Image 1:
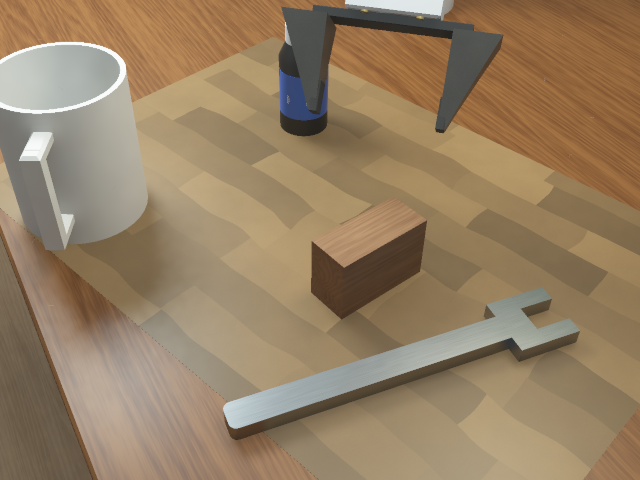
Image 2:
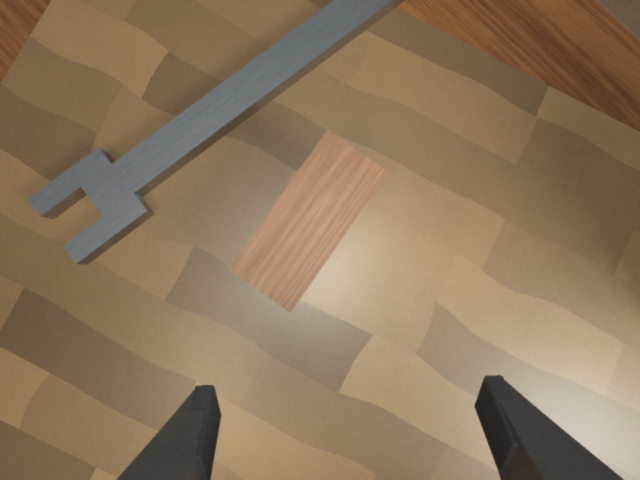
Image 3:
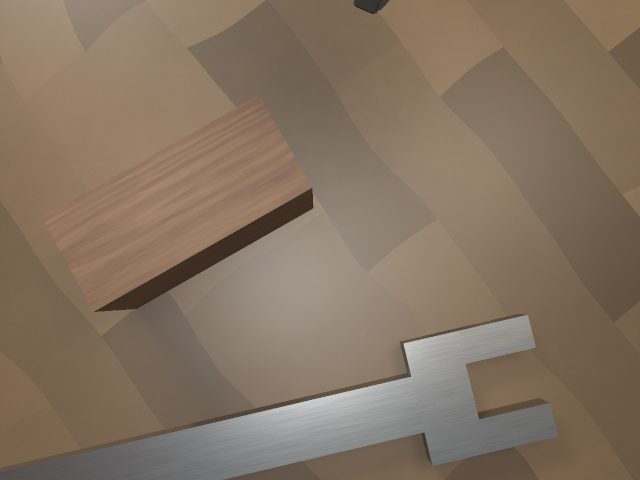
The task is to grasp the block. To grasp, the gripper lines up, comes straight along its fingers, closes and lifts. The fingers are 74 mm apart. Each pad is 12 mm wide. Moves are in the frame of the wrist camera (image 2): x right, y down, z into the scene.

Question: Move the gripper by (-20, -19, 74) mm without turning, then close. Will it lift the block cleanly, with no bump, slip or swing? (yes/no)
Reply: no

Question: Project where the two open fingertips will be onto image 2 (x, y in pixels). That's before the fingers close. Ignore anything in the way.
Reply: (214, 297) and (375, 293)

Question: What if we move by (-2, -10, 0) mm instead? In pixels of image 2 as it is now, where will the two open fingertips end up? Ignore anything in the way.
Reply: (210, 362) and (470, 354)

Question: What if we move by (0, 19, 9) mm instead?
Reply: (225, 453) and (467, 444)
